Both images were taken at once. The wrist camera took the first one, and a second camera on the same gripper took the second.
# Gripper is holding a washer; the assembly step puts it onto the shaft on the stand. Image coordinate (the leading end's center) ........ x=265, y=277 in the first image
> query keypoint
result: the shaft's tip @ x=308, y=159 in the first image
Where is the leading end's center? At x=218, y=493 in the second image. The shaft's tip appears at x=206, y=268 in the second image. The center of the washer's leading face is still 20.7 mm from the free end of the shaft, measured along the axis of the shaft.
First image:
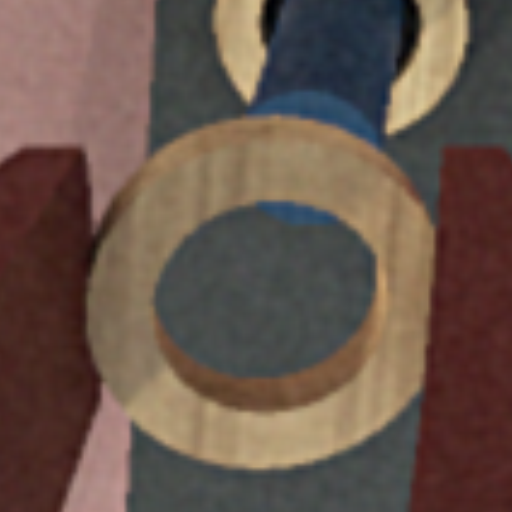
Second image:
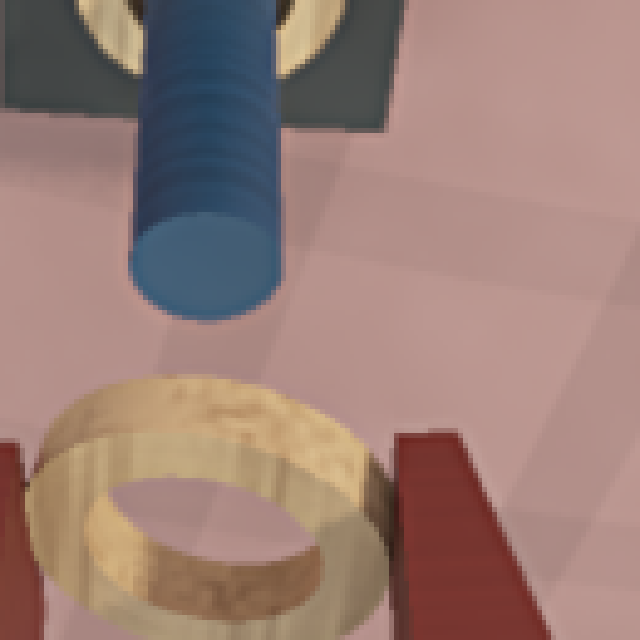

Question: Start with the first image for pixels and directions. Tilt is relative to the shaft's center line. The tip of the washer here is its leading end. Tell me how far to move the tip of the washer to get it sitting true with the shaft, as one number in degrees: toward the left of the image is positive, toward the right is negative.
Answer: -10°

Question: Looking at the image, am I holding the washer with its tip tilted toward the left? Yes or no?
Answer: Yes
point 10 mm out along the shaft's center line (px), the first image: x=295, y=210
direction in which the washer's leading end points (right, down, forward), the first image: [-0.19, -0.32, 0.93]
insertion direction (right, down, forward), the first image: [0.00, -0.33, 0.95]
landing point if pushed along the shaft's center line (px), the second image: x=219, y=265
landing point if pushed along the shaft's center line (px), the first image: x=295, y=162

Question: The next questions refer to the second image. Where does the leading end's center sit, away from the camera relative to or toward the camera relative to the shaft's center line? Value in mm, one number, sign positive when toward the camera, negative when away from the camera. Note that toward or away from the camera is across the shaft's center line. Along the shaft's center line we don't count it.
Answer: +0.3

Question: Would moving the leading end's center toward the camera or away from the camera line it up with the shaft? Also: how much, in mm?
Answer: away, 0.3 mm

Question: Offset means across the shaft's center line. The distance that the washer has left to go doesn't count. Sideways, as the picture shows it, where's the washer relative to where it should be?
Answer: Too far right
